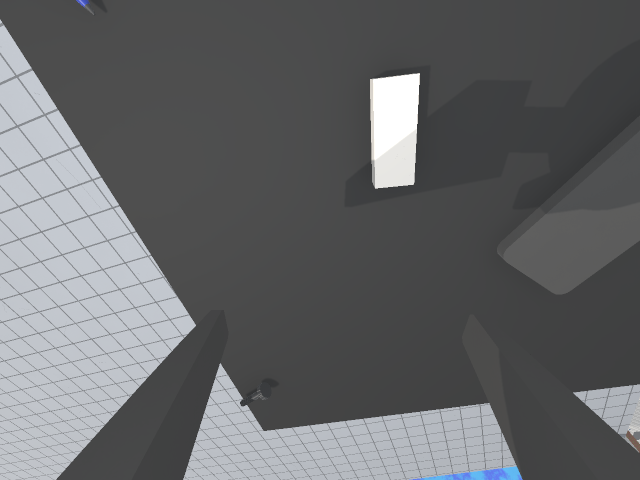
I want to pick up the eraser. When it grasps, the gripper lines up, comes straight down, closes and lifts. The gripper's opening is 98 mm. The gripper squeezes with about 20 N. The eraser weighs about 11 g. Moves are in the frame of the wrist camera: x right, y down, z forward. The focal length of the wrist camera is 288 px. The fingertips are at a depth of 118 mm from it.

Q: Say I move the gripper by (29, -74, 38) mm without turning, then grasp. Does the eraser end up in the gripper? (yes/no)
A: no

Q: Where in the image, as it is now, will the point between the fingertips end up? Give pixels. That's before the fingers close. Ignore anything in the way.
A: (393, 167)

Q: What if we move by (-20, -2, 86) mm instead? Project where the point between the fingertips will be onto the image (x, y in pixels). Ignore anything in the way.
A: (306, 285)

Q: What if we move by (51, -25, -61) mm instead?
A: (635, 285)
